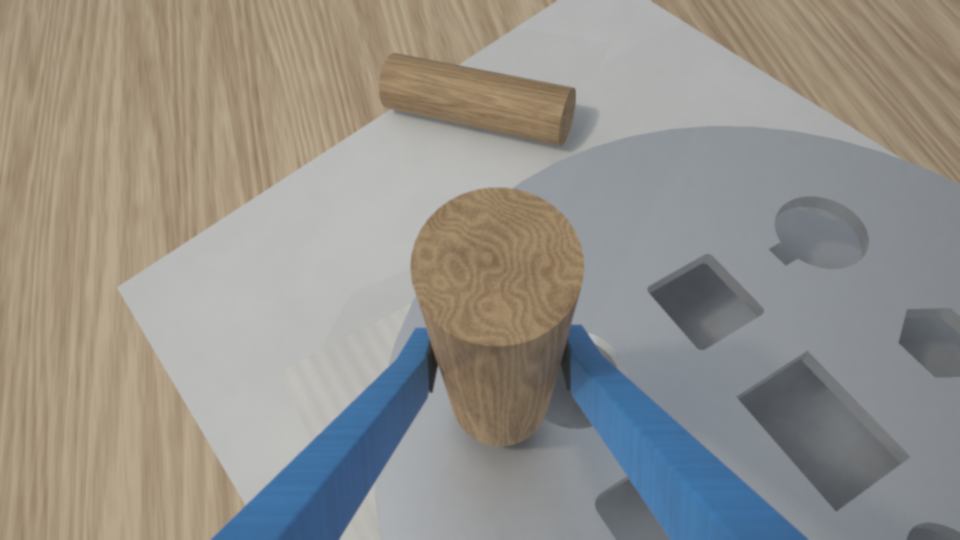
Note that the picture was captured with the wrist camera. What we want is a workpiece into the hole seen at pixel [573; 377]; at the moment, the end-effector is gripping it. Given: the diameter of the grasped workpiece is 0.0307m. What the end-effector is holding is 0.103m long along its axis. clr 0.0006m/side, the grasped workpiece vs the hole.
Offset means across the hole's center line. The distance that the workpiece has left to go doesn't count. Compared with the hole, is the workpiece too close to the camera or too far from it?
Too close
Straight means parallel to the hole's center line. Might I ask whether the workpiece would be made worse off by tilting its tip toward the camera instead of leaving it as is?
No
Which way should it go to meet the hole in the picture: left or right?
Right
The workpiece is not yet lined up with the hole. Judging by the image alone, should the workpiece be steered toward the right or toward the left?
Toward the right
